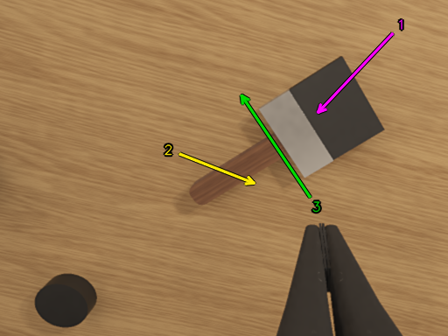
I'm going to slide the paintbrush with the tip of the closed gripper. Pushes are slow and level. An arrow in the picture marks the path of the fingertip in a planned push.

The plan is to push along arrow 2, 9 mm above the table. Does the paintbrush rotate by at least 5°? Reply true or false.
true

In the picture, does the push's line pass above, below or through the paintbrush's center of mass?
Below it

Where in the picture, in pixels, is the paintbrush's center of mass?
[294, 134]

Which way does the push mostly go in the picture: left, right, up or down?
right

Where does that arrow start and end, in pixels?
From [180, 154] to [253, 183]
